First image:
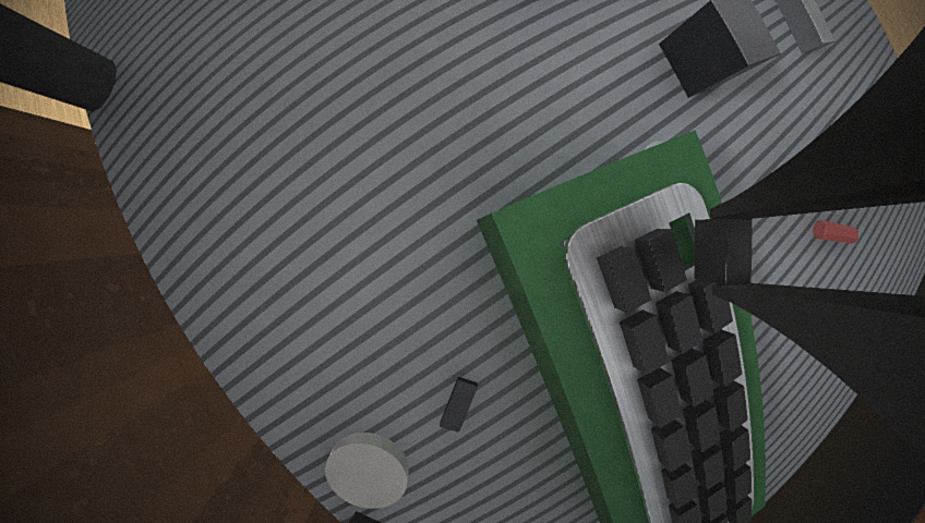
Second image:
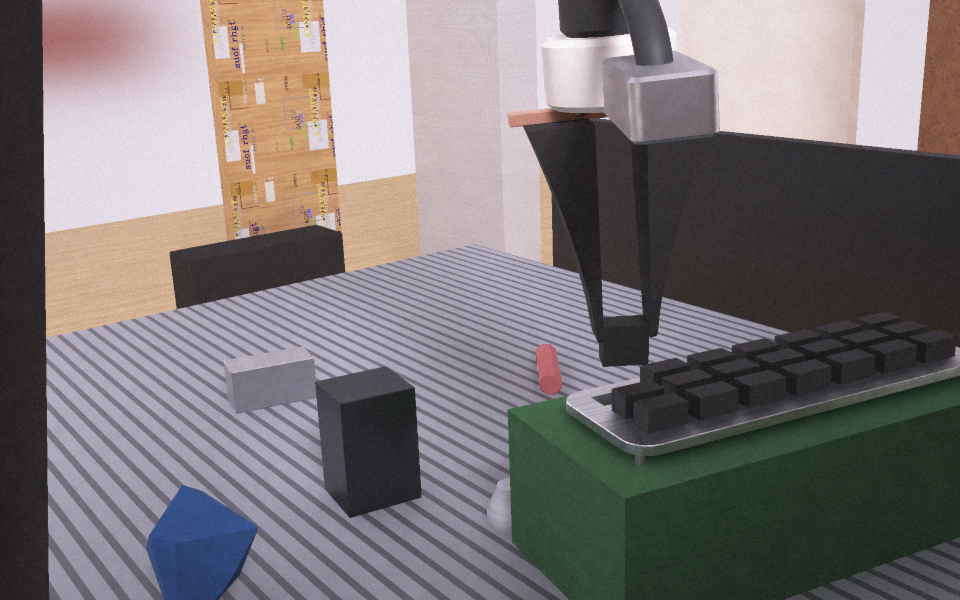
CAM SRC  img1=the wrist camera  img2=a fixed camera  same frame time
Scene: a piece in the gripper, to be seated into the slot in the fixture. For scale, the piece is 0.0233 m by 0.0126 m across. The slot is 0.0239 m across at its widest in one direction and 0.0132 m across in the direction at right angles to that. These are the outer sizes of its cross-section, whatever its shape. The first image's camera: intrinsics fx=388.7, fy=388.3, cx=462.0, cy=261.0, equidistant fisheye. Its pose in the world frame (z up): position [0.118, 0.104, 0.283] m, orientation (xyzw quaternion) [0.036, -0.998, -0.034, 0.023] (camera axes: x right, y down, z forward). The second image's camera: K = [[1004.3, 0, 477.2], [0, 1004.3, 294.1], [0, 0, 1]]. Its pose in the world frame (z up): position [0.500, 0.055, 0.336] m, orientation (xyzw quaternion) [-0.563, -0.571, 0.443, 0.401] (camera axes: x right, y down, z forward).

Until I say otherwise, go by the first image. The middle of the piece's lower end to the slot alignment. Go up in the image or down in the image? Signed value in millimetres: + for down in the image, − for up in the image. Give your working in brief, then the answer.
Leading end at [706, 249], slot at [687, 241]
Gap along the axis ≈ 22.2 mm
Pushed straight in, it lands at [677, 247]
Its miss has a component of 5.9 px down in the image
Scale that way ≈ 2.2 px/mm
Offset = 5.9 / 2.2 = 2.7 mm
So: -2.7
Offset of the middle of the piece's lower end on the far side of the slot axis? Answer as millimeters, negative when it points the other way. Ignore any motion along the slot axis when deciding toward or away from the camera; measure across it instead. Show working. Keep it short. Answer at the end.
The first image: leading end at [706, 249], slot at [687, 241]
The second image: leading end at [623, 360], slot at [616, 397]
Let g be the gap along the axis, d the offset away from the first image's camera, and s the offset downward in the first image
s ≈ 2.7 mm
In the first image it looks 8.5 mm out along the axis: 0.58 g + 0.81 d - 0.01 s = 8.5
In the second image it looks 18.5 mm out along the axis: 0.92 g + 0.38 d + 0.05 s = 18.5
Solving: g = 22.2 mm, d = -5.3 mm
So: -5.3
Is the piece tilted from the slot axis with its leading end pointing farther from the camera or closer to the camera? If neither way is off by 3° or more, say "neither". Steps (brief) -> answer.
If it were straight, the piece would be seen about 39° from end-on
It's seen about 34° from end-on
Its rear end leans 39 - 34 = 5° closer to the camera, so its leading end points farther from the camera
So: farther
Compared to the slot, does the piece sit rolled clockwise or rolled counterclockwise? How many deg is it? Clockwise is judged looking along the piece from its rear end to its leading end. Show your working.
Across its leading end, its midline runs from [706, 278] to [706, 220]
Matched to the slot, that would run from [714, 275] to [698, 222]
So it's rolled about 22° clockwise
So: 22° clockwise
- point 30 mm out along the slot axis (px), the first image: [728, 243]
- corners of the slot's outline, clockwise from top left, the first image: [668, 222], [689, 212], [704, 260], [684, 271]
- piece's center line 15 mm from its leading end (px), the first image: [728, 250]
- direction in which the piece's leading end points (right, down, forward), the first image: [0.03, -0.07, 1.00]
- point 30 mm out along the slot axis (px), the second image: [616, 343]
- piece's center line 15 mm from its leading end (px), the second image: [623, 333]
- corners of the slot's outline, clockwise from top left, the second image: [590, 397], [629, 388], [643, 396], [604, 405]
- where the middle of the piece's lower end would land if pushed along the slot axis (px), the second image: [623, 400]
